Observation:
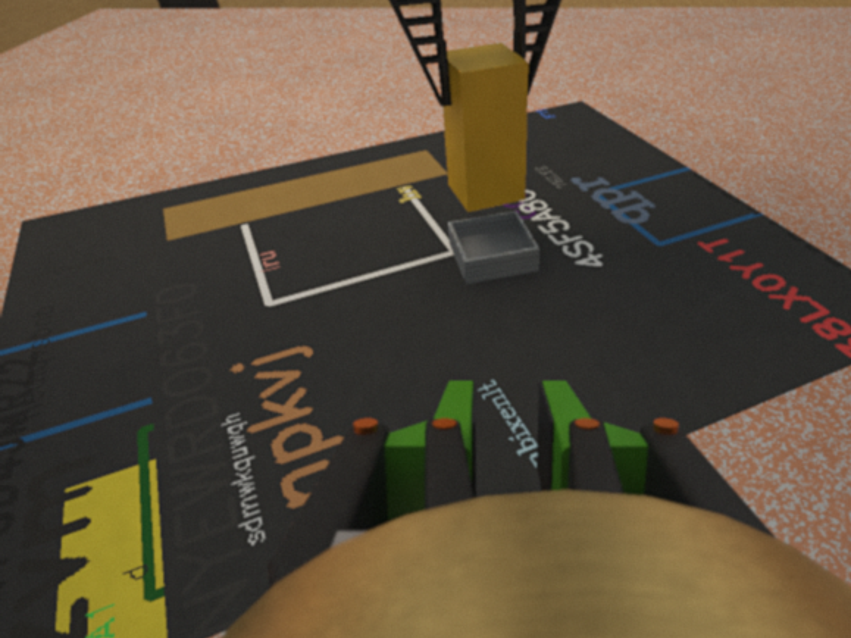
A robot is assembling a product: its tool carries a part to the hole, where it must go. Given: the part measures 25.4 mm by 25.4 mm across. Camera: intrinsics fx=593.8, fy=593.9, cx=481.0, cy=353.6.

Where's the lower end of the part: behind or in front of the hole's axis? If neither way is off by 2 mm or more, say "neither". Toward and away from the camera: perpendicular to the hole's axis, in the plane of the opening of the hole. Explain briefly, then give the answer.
Tip at (486, 192), hole at (492, 234)
Gap along the axis ≈ 15.3 mm
Pushed straight in, it lands at (486, 223)
Its miss has a component of 10.8 px away from the viewer
Scale that way ≈ 1.22 px/mm
Offset = 10.8 / 1.22 = 8.9 mm
=> behind
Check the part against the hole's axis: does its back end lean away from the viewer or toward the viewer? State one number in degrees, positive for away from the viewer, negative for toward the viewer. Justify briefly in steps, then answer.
If it were straight, the part would be seen about 62° from end-on
It's seen about 62° from end-on
Its back end leans 62 - 62 = 0°
=> 0
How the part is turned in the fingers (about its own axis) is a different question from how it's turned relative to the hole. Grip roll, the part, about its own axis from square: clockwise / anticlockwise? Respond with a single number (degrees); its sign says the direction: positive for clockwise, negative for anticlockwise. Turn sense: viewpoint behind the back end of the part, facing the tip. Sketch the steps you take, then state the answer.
Across its tip, its midline runs from (457, 198) to (513, 186)
Square in the fingers, that would run from (457, 196) to (514, 187)
So it's rolled about 6° anticlockwise
=> -6
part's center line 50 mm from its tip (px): (482, 68)
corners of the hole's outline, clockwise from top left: (451, 222), (514, 212), (535, 246), (467, 258)
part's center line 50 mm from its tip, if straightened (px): (482, 68)
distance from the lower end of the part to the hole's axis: 9.1 mm
